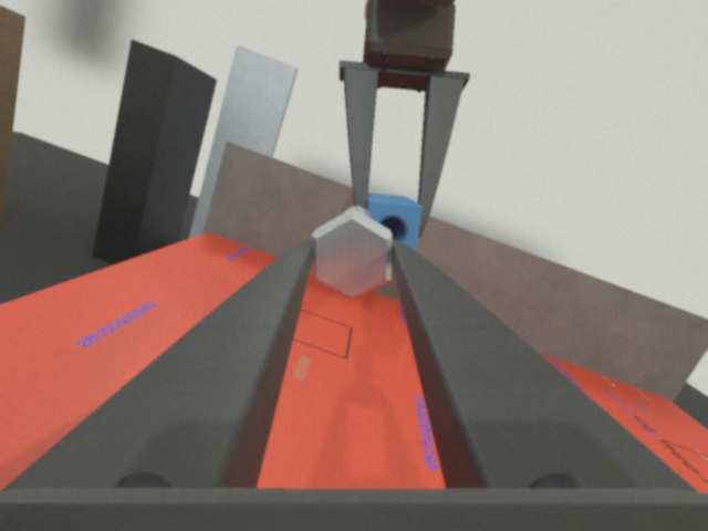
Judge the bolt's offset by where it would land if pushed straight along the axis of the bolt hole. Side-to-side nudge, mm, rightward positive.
25.6 mm

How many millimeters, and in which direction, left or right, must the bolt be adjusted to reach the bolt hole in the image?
25.6 mm, right

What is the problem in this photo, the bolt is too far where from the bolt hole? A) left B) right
A

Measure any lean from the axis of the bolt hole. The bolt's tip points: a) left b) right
b

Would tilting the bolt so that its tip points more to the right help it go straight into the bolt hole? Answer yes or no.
no

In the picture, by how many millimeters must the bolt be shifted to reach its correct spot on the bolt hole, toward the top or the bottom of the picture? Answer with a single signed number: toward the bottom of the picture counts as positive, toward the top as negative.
+11.7 mm
